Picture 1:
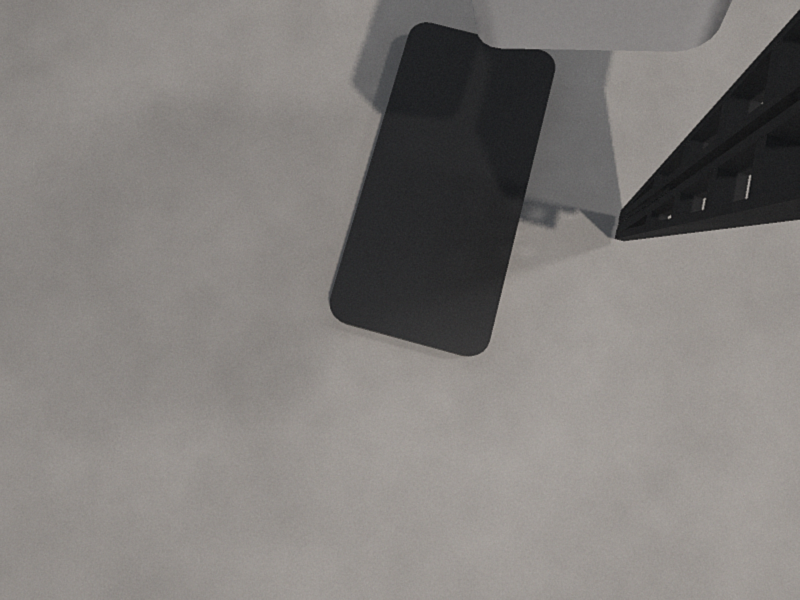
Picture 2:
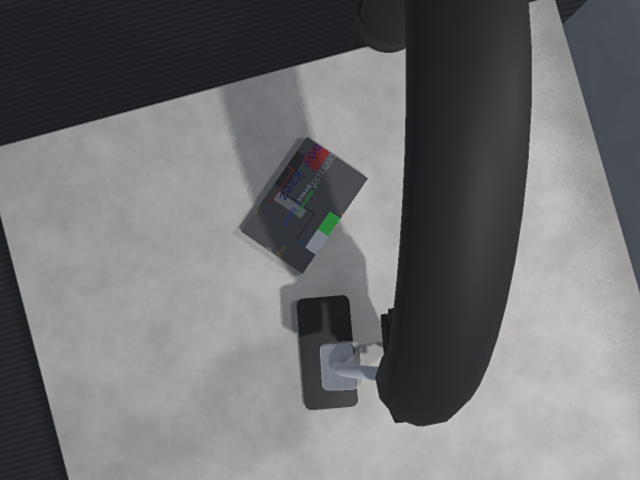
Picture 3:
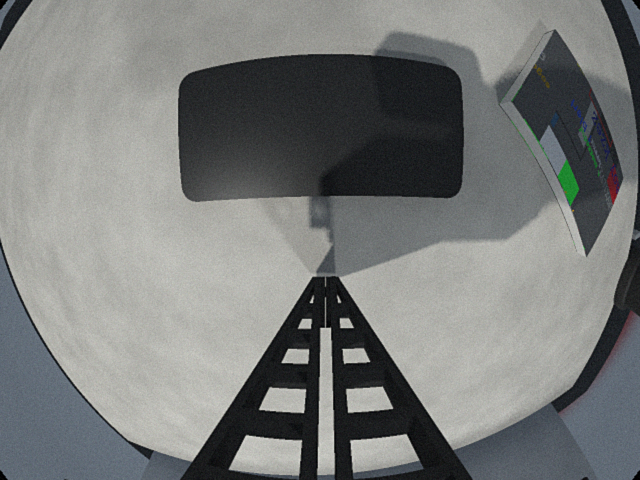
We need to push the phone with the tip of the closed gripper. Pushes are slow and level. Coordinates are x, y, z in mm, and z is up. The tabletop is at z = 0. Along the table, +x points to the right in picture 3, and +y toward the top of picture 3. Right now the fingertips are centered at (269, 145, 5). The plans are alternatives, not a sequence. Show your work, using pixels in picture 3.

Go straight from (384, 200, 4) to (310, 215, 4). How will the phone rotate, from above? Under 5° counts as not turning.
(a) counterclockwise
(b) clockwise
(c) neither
Center of mass: (319, 123)
Path: (516, 188) to (410, 146)
The line of the push goes through the center of mass.
That leaves almost no lever to turn it.
Answer: c

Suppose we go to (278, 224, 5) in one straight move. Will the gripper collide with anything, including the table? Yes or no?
Path of the gripper's tip: (325, 279) to (344, 124)
Height above the table: 5 mm to 5 mm
After 44 mm, a finger hits the phone at (324, 195).
Answer: Yes

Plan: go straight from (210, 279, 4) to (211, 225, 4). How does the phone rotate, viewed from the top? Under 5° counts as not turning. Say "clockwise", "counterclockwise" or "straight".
Center of mass: (319, 123)
Path: (214, 37) to (211, 129)
Looking along the push, its line passes 55 mm right of the center of mass.
Pushing on the right turns it counterclockwise.
Answer: counterclockwise

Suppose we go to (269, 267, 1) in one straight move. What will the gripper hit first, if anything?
Path of the gripper's tip: (325, 279) to (326, 47)
Height above the table: 5 mm to 1 mm
After 43 mm, a finger hits the phone at (314, 196).
Answer: The phone

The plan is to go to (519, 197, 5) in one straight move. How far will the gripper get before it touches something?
Path of the gripper's tip: (325, 279) to (602, 209)
Height above the table: 5 mm to 5 mm
After 179 mm, a finger hits the notebook at (576, 223).
Answer: About 179 mm

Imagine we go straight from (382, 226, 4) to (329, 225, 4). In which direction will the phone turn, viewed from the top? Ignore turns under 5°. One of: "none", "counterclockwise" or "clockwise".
Center of mass: (319, 123)
Path: (517, 145) to (444, 131)
The line of the push goes through the center of mass.
That leaves almost no lever to turn it.
Answer: none
